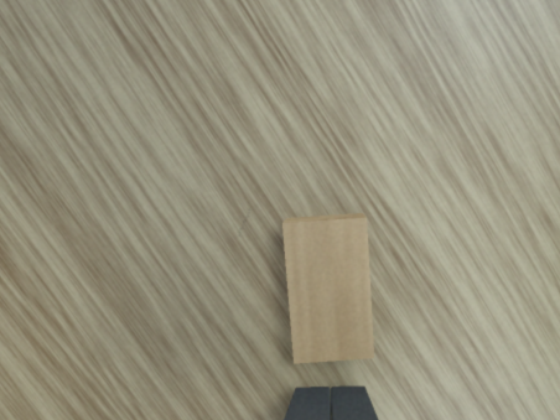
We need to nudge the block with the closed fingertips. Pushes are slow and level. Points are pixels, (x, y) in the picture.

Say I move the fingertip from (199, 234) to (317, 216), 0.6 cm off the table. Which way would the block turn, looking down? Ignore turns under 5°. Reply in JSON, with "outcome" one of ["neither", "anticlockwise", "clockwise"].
{"outcome": "clockwise"}
